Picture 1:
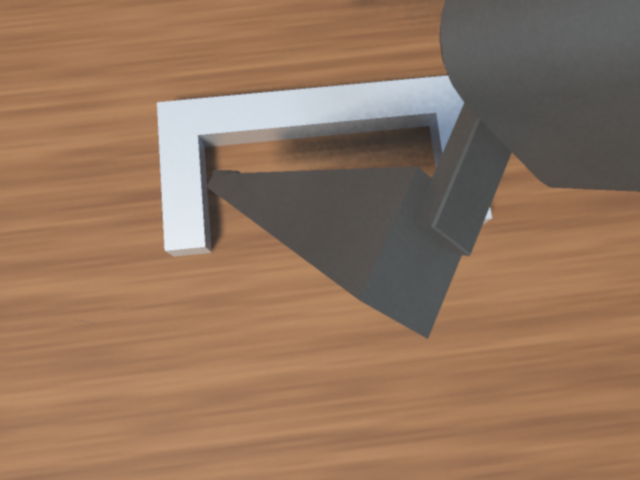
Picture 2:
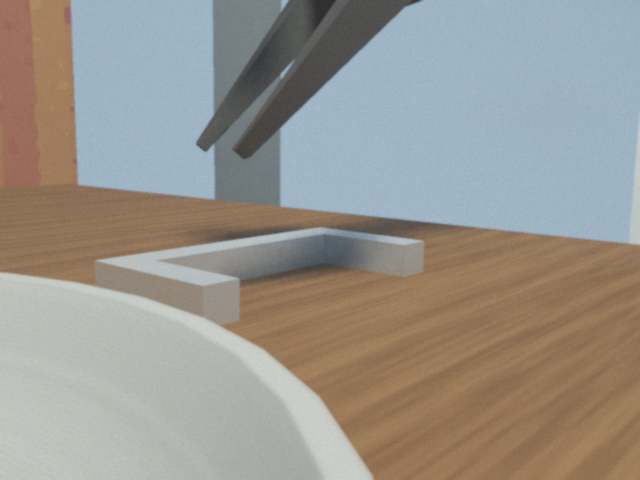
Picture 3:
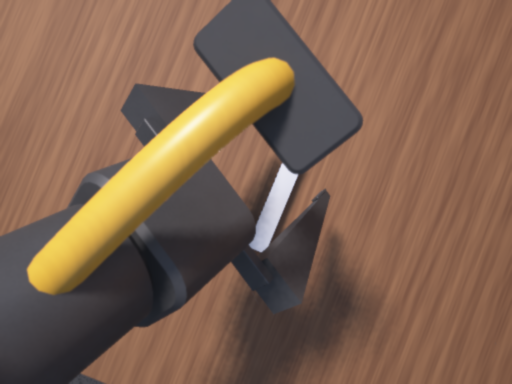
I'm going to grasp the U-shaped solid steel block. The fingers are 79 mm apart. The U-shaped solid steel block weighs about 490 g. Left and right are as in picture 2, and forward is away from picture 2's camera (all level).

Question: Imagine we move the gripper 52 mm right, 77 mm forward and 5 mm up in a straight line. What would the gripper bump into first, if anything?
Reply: Nothing
